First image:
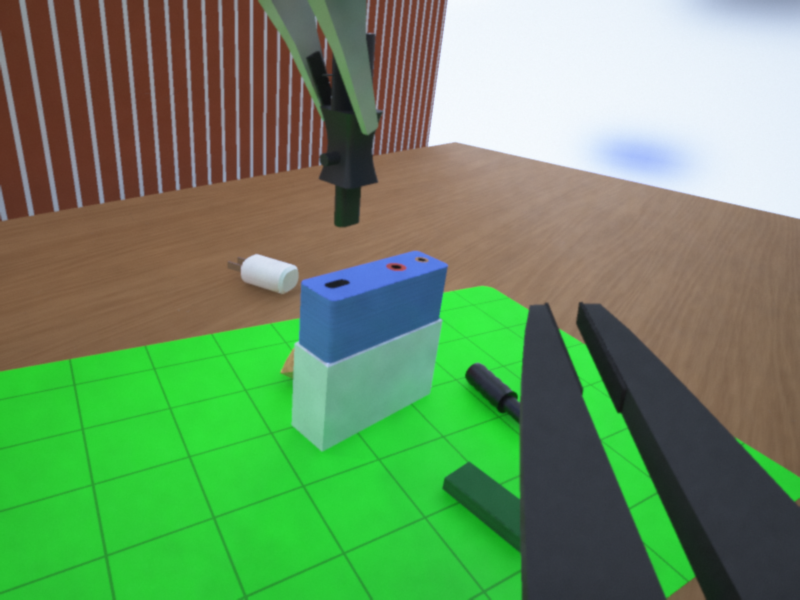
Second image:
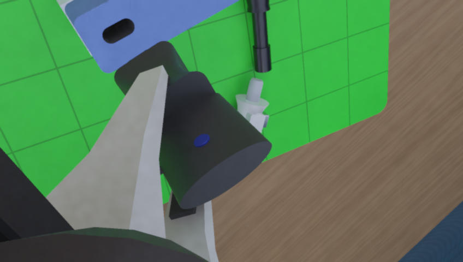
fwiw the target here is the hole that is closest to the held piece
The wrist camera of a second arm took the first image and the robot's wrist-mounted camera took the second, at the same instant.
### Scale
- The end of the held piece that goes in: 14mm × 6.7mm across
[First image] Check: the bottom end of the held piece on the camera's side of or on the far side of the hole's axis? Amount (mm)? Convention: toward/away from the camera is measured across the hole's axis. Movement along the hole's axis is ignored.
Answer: Camera's side, 3.9 mm
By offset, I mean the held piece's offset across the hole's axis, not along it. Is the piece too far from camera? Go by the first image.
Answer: No
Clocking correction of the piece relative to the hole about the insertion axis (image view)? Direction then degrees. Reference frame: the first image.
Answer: CW 5 deg
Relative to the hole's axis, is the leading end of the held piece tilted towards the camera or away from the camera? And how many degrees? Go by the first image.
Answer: Away, 2°
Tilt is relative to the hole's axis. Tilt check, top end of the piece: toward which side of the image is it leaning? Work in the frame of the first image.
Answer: Left
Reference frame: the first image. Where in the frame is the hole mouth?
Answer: (337,283)
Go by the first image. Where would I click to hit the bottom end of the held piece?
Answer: (346,223)
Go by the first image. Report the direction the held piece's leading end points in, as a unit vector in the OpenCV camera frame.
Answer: [-0.09, 0.88, 0.46]
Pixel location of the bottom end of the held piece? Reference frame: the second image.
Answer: (142,62)
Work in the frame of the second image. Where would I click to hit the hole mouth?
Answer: (118,31)
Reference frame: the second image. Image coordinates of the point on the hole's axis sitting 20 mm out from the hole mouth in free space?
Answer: (129,42)
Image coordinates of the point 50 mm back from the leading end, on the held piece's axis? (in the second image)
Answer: (183,117)
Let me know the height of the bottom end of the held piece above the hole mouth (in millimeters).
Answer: 32.9 mm
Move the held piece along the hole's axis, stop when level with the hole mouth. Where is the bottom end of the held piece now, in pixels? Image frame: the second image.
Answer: (122,41)
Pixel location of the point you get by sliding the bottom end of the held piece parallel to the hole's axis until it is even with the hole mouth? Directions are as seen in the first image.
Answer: (341,287)
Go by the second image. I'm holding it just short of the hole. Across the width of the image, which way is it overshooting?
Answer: To the right.
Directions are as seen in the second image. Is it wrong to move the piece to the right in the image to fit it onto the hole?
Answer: Yes
